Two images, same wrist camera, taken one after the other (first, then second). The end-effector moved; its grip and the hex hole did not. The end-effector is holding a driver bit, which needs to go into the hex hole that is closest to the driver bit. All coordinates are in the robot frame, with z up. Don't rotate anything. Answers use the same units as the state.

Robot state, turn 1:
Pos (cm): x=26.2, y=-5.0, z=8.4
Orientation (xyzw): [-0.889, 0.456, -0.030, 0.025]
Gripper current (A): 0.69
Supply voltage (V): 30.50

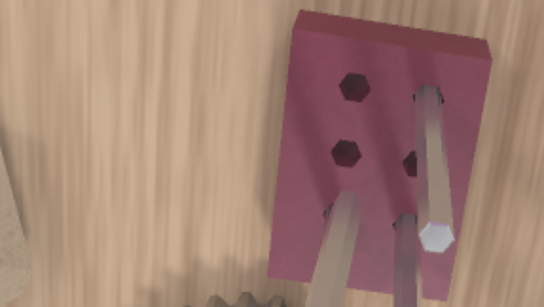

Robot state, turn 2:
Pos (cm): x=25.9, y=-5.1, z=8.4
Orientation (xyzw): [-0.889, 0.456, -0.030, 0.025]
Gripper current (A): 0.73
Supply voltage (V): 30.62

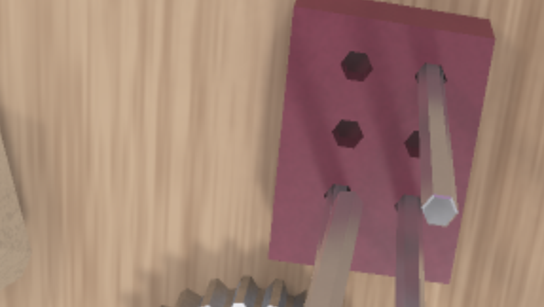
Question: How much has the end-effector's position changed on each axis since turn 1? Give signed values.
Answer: x=-0.3, y=-0.1, z=0.0

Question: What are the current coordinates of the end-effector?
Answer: x=25.9, y=-5.1, z=8.4

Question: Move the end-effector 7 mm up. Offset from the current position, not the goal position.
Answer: x=0.0, y=0.0, z=0.7

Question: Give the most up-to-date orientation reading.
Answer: [-0.889, 0.456, -0.030, 0.025]
